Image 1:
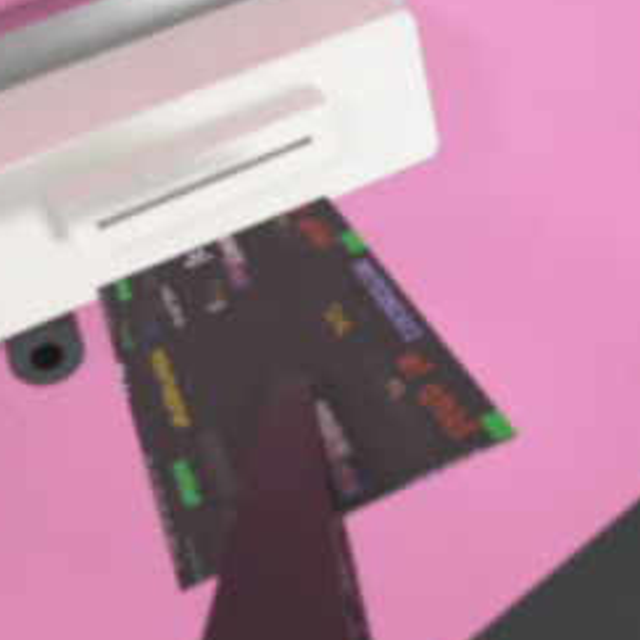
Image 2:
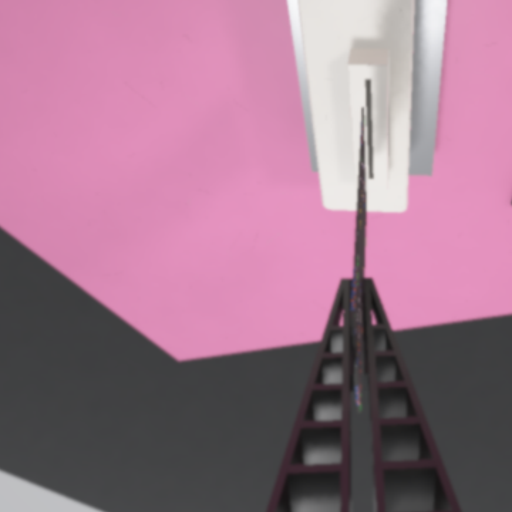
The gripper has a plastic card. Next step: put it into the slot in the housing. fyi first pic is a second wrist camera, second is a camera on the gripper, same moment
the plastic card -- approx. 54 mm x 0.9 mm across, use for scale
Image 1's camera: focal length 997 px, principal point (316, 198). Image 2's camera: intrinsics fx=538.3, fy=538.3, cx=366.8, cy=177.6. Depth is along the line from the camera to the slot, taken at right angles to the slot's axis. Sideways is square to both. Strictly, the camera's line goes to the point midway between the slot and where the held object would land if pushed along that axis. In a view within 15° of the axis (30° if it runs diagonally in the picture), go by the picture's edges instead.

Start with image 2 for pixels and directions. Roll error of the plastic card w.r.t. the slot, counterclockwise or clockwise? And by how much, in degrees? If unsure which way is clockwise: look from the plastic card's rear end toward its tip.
0.4° clockwise

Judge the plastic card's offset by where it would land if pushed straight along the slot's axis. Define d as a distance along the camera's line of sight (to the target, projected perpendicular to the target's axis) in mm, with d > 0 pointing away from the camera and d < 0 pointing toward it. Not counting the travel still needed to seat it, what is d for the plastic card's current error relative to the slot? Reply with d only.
-5.4

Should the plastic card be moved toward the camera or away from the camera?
away from the camera

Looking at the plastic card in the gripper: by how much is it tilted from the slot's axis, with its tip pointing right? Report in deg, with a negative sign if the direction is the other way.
-3.1

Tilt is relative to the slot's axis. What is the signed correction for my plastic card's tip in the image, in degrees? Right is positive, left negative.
3.1°

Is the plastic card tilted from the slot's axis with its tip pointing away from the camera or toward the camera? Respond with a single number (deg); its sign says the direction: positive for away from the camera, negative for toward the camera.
1.4
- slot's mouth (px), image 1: (207, 181)
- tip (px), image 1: (213, 241)
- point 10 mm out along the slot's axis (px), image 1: (218, 201)
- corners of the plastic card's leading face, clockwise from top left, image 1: (101, 284), (320, 195), (321, 199), (102, 287)
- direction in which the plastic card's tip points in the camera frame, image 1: [-0.33, -0.42, 0.85]
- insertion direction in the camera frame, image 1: [-0.36, -0.46, 0.81]
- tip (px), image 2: (364, 162)
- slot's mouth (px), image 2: (369, 133)
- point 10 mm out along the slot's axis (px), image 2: (367, 148)
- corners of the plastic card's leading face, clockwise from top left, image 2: (361, 109), (364, 109), (367, 207), (364, 207)
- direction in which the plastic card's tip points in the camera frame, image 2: [0.02, -0.69, 0.72]
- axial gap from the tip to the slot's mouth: 24.3 mm
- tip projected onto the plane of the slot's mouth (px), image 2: (369, 123)
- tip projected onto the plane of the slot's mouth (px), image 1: (185, 190)
